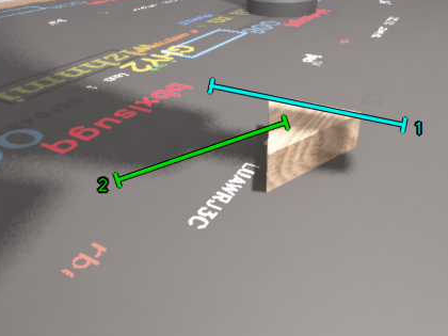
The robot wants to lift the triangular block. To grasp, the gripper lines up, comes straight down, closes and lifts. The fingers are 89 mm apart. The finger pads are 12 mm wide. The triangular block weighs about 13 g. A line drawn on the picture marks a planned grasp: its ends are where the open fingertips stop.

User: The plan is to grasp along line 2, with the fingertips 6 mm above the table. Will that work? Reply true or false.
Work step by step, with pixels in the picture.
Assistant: Open fingertips: (117, 180) and (285, 122)
Way in: a finger hits the triangular block at (297, 106).
Answer: false
